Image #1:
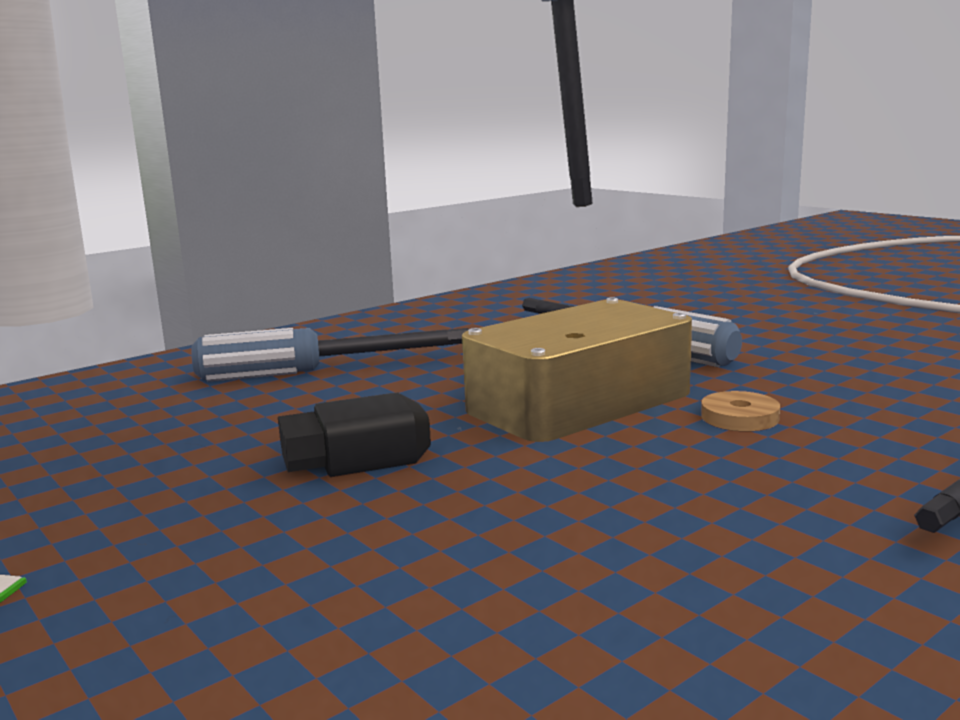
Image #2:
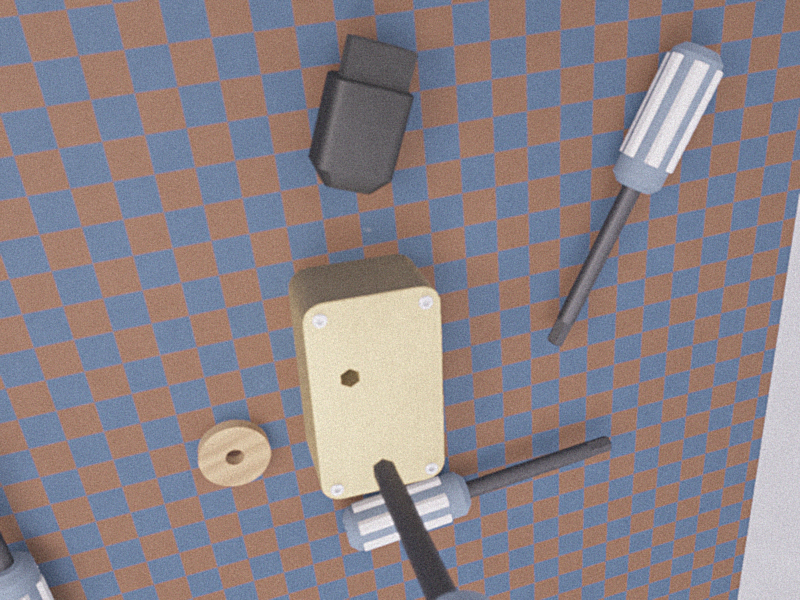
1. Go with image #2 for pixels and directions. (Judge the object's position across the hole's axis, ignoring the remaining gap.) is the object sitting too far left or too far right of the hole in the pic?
too far left
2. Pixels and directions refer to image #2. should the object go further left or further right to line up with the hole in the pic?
further right
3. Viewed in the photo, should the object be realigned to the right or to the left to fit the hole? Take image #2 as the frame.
Right
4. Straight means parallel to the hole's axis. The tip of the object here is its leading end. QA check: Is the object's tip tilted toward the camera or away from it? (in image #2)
The tip is tilted 9° away from the camera.
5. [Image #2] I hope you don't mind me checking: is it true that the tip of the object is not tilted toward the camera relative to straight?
Yes
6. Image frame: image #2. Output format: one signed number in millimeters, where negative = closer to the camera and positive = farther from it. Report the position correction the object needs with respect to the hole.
-2.6
